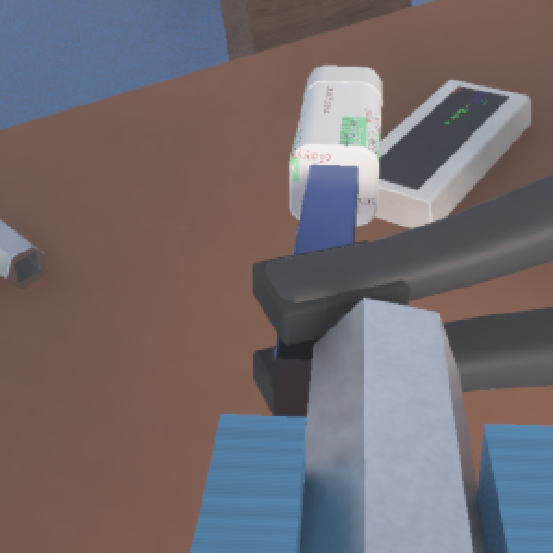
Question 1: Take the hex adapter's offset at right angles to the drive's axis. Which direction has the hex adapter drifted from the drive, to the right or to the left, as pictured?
It has drifted to the right.
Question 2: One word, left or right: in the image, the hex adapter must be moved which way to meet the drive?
left
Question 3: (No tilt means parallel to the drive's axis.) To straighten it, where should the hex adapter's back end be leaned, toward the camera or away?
It should be leaned away from the camera.
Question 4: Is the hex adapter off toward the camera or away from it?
toward
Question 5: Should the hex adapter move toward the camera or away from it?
away
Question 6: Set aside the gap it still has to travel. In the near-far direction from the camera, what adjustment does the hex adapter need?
Move it farther from the camera.
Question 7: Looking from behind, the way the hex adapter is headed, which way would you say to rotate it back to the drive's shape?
Counterclockwise.
